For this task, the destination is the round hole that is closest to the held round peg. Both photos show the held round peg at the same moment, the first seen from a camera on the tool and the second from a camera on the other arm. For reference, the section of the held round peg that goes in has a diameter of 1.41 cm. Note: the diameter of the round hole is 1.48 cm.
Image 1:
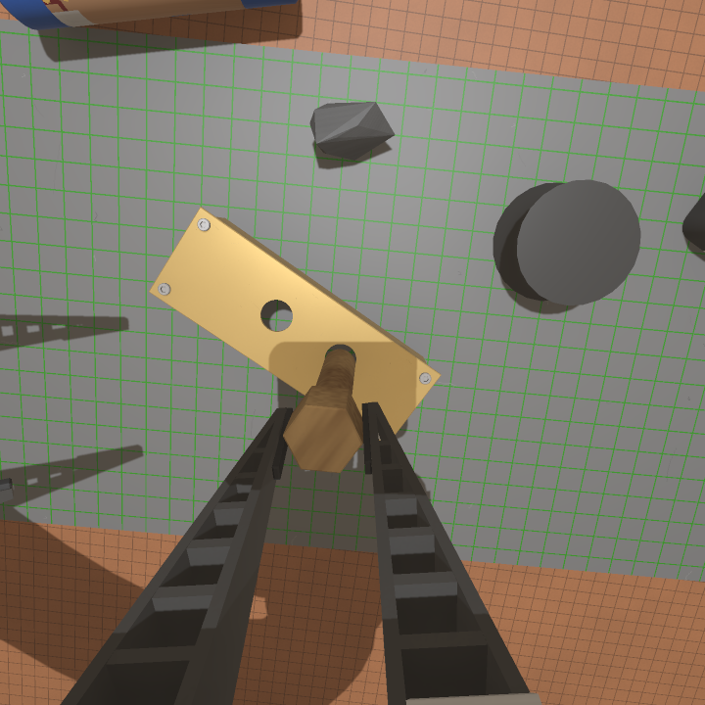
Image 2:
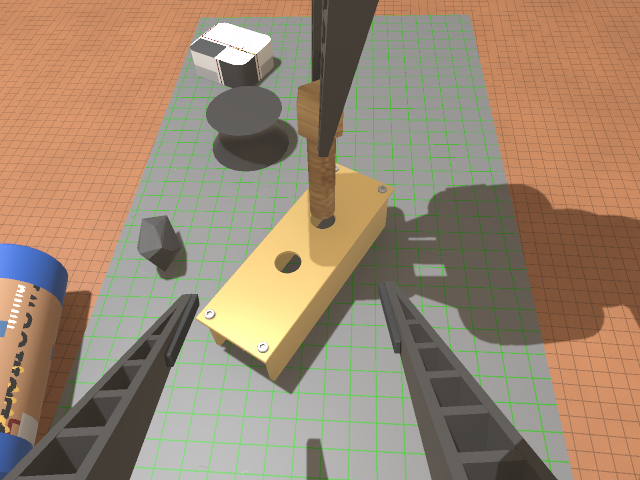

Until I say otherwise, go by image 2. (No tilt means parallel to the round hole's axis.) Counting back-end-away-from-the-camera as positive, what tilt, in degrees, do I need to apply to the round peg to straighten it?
2 degrees
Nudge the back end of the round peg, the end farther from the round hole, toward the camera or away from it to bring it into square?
Away from it
